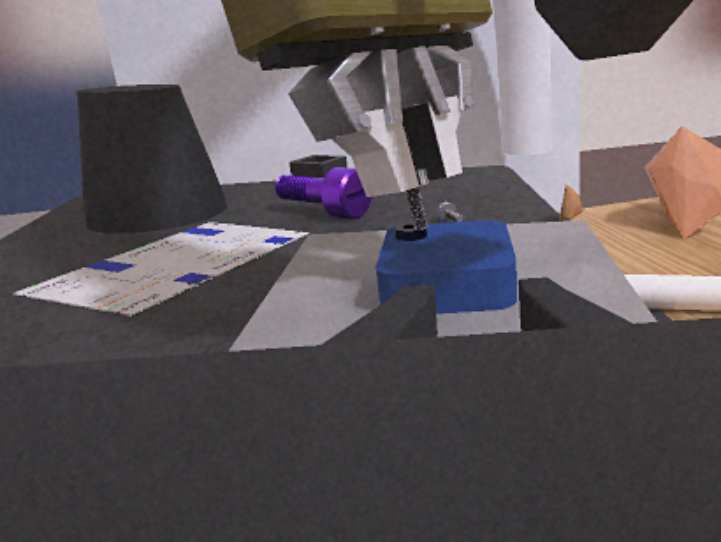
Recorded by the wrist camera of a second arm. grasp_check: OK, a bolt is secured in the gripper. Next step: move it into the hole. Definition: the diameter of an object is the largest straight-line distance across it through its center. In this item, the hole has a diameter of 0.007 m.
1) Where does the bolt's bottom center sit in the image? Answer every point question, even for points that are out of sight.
[421, 228]

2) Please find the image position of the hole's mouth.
[411, 226]

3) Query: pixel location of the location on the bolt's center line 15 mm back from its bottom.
[413, 193]

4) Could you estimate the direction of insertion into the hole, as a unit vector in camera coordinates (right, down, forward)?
[0.02, 0.93, 0.36]

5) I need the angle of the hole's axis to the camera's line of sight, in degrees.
73°

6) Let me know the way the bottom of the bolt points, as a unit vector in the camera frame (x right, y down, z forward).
[0.19, 0.95, 0.26]

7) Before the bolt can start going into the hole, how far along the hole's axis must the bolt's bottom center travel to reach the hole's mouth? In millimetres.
1 mm

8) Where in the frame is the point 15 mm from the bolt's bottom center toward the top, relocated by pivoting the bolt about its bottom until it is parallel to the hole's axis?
[418, 193]

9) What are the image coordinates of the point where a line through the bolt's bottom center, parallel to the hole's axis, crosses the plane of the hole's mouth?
[421, 230]

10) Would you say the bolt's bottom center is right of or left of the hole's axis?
right

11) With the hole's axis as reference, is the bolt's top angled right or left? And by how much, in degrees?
left, 8°

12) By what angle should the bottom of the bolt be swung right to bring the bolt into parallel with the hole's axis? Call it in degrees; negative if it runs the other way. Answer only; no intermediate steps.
-8

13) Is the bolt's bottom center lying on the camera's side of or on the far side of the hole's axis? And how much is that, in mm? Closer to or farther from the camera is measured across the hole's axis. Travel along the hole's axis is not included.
Hard to tell from this view: somewhere between 13 mm to the camera's side and 2 mm to the camera's side. A closer look or another angle would help.

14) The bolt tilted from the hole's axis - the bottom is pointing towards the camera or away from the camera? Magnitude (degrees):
Hard to tell from this view: probably between 11° towards and 20° away. A closer look or another angle would help.

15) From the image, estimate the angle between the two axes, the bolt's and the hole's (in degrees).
11°
